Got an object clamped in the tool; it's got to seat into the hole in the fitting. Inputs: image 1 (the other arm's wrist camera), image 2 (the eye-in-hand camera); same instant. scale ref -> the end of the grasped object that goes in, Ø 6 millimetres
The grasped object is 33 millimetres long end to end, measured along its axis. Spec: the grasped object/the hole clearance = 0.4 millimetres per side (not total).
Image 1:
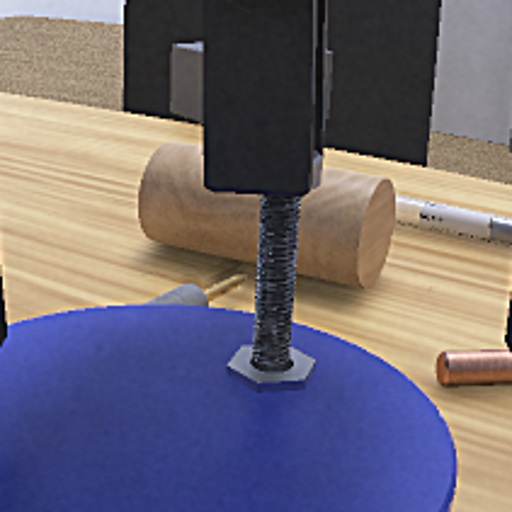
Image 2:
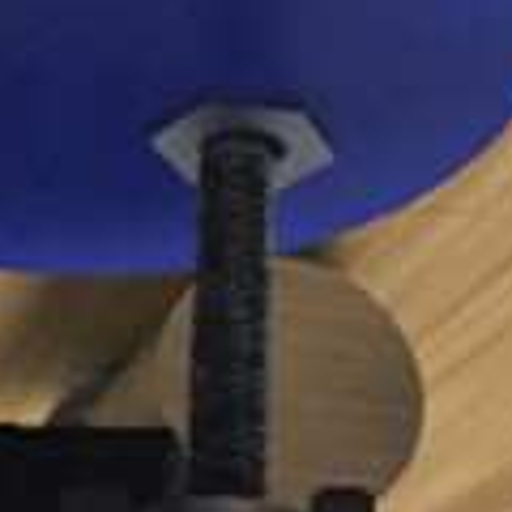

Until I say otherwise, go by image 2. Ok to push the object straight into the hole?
Yes. It's lined up and straight, so guide it straight in.
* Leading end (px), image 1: x=270, y=357
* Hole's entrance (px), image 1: x=272, y=362
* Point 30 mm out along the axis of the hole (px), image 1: x=283, y=176
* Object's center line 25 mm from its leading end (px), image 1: x=280, y=202
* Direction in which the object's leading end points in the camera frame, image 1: [-0.04, 0.93, 0.36]
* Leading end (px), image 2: x=237, y=160
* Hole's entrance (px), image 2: x=243, y=149
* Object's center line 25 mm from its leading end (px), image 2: x=225, y=475
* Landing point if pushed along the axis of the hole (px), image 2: x=238, y=148
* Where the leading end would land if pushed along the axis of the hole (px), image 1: x=270, y=363
